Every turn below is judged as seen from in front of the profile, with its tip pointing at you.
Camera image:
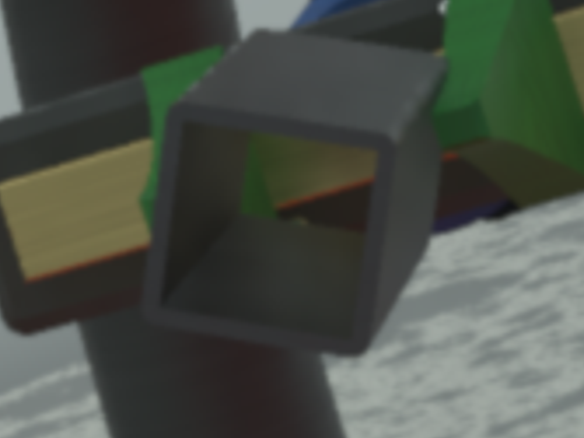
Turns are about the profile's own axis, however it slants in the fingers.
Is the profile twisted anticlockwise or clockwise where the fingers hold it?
clockwise
